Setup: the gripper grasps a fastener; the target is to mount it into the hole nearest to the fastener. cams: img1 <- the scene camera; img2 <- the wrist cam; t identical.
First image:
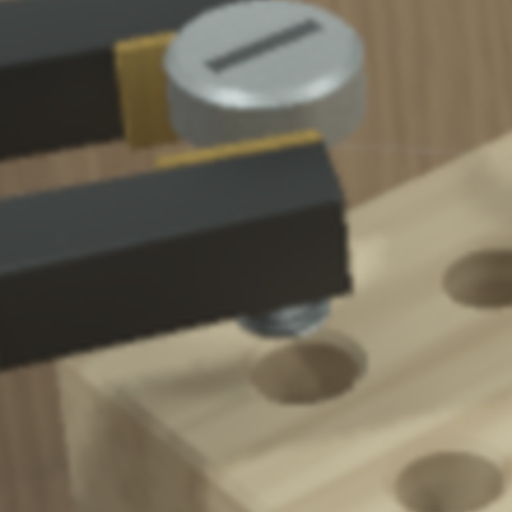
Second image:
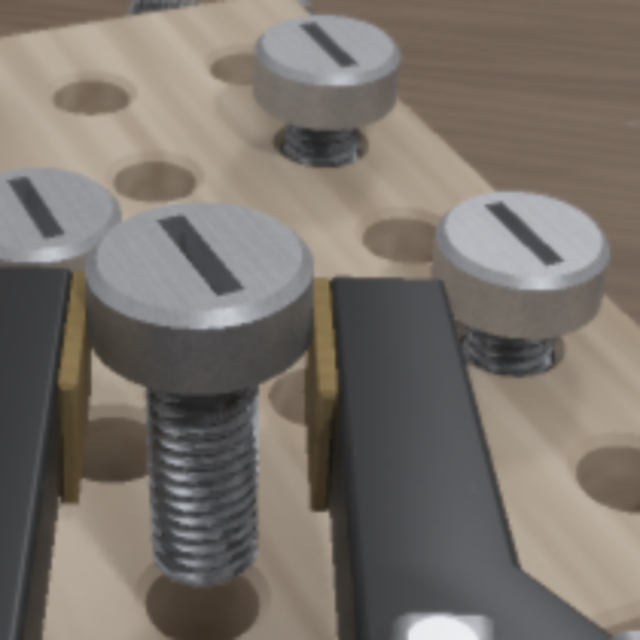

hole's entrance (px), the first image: [304, 366]
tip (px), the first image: [282, 315]
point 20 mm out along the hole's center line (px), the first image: [288, 207]
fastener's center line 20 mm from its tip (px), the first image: [270, 149]
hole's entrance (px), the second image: [202, 595]
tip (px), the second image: [204, 552]
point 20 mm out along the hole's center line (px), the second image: [208, 428]
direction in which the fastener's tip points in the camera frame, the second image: [0.01, 0.87, 0.49]
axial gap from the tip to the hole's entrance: 6.9 mm
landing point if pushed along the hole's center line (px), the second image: [202, 608]
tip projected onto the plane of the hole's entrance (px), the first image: [287, 369]
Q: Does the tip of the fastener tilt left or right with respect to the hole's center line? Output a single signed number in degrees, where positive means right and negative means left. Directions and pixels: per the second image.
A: 2
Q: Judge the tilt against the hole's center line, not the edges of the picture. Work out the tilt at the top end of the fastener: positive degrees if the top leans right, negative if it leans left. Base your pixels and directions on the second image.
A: -2°
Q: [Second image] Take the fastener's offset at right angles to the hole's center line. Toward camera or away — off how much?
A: 1.7 mm toward the camera.
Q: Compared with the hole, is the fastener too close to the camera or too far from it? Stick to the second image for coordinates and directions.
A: Too close
